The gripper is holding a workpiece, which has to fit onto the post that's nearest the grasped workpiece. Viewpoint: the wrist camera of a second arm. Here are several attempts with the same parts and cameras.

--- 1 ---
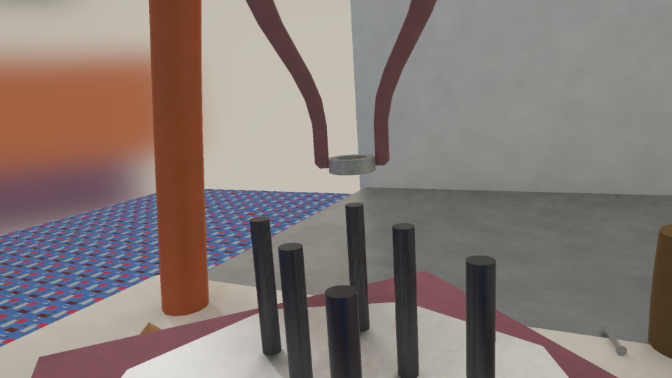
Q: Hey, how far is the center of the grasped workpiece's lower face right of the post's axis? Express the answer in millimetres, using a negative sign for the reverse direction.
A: 0
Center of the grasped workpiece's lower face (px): [352, 171]
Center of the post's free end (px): [354, 204]

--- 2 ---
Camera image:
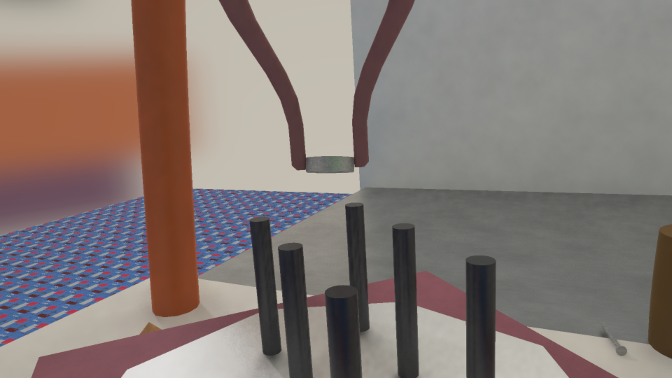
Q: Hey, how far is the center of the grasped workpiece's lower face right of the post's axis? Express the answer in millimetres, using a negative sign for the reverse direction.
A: -9
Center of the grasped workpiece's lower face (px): [330, 172]
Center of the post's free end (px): [354, 204]

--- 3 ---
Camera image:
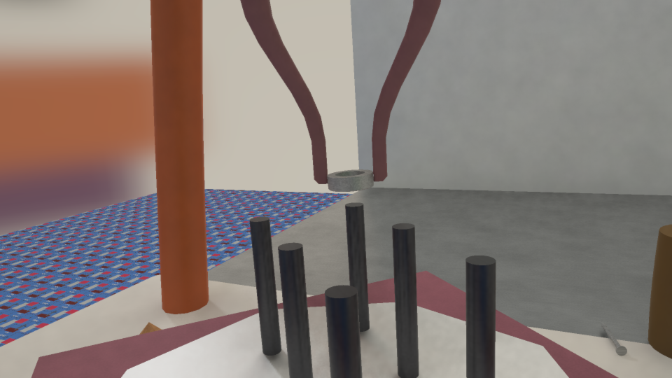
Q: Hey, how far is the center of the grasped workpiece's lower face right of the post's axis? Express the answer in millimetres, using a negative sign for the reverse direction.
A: -1
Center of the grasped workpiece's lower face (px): [351, 187]
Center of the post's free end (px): [354, 204]

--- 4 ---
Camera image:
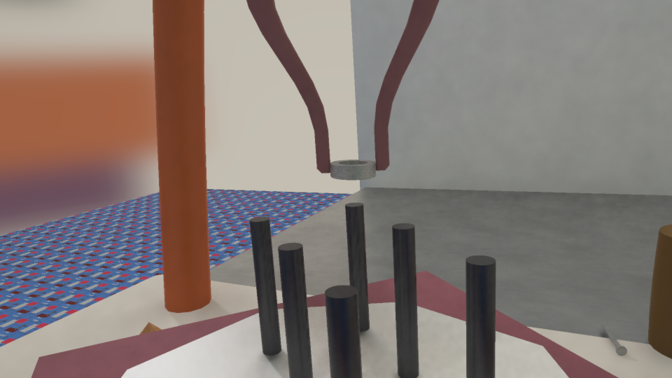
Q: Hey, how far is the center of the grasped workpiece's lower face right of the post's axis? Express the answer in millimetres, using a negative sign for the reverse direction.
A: 0
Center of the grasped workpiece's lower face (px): [353, 176]
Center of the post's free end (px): [354, 204]

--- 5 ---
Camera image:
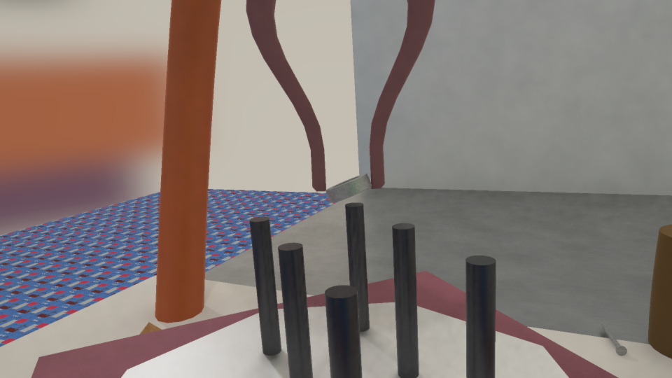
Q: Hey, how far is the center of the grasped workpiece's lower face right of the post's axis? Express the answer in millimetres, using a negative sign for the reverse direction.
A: -1
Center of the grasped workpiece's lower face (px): [351, 194]
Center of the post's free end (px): [354, 204]

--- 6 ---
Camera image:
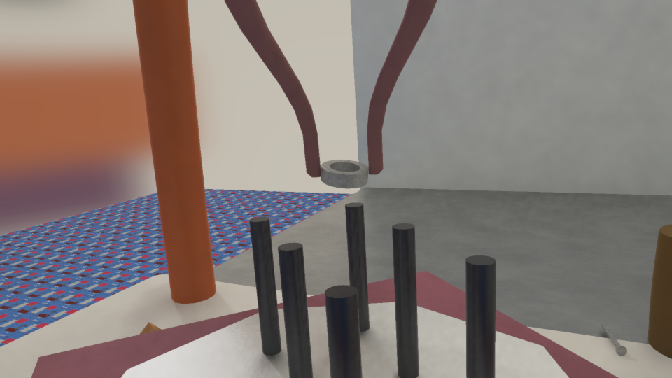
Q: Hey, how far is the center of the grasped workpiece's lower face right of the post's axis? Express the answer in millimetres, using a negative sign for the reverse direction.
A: -4
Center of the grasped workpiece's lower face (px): [344, 180]
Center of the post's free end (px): [354, 204]
